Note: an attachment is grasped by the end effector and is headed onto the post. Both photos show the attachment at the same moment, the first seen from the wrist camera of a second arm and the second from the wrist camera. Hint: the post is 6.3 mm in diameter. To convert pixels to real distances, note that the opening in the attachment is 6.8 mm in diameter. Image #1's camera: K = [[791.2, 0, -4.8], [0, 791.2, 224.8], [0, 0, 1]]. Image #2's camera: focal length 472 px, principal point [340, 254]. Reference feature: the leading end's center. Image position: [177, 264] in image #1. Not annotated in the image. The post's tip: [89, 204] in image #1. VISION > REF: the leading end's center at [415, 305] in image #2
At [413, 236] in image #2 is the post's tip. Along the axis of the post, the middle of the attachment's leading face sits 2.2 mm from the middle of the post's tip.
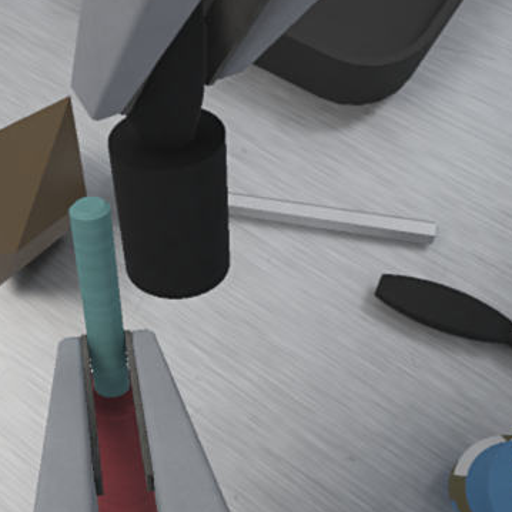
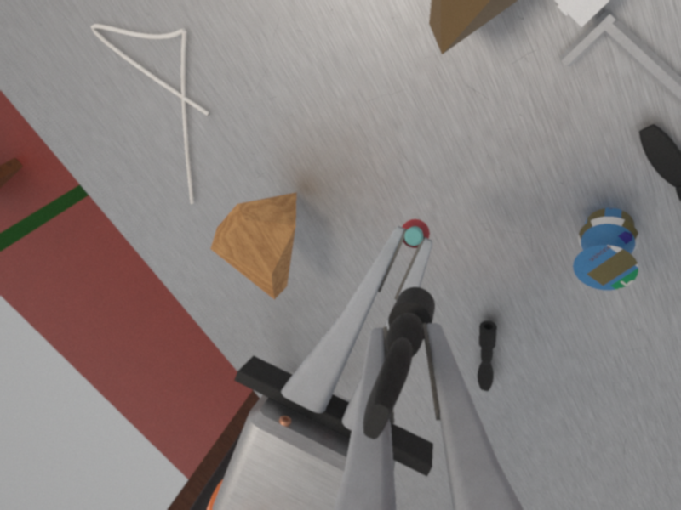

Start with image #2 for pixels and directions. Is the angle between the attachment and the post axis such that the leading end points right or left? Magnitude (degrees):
right, 5°
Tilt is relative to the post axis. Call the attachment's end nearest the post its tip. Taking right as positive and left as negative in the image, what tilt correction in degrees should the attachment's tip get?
-5°
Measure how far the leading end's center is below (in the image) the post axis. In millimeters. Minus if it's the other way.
23.2
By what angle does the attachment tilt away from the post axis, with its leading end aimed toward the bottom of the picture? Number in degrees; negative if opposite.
-6
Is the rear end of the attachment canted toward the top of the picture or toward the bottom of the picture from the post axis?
down
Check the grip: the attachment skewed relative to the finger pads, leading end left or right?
right
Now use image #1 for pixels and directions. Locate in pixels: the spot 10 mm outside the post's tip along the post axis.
[81, 145]
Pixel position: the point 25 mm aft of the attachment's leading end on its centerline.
[161, 94]
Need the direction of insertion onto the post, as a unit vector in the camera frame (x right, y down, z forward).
[0.17, 0.84, 0.52]
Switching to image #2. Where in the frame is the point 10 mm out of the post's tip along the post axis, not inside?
[413, 237]
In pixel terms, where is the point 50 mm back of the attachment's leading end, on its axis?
[396, 361]
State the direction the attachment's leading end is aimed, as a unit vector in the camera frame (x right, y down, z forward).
[0.24, -0.17, 0.96]
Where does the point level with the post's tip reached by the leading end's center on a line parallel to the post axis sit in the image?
[415, 304]
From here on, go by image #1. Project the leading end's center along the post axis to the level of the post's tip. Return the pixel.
[178, 278]
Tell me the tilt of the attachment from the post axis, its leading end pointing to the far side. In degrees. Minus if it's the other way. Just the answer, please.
7
